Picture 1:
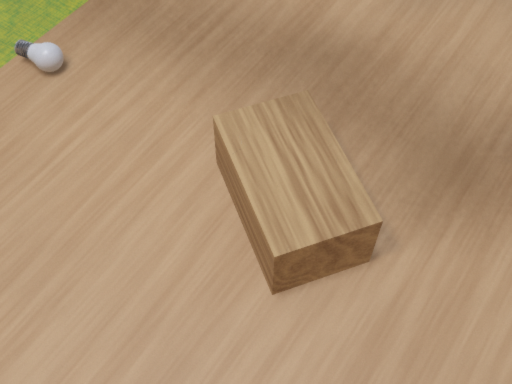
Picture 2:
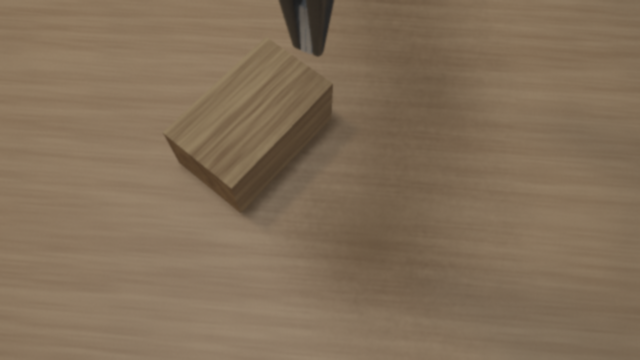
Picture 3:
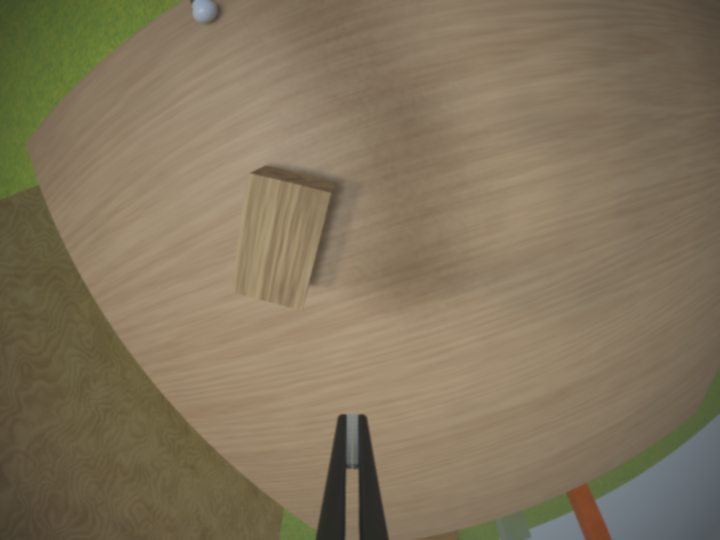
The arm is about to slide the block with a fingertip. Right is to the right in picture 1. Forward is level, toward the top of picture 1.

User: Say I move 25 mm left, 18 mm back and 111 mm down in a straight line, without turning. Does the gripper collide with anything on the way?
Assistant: No
